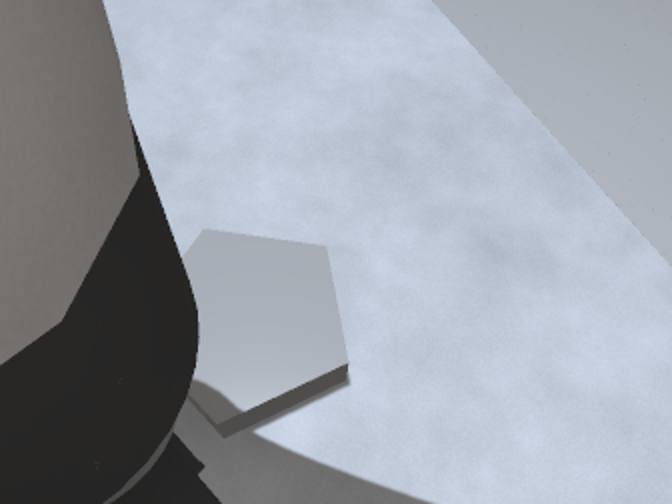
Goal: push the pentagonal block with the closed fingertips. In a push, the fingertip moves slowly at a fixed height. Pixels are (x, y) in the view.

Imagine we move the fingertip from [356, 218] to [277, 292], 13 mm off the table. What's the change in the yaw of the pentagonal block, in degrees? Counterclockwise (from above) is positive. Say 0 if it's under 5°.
0
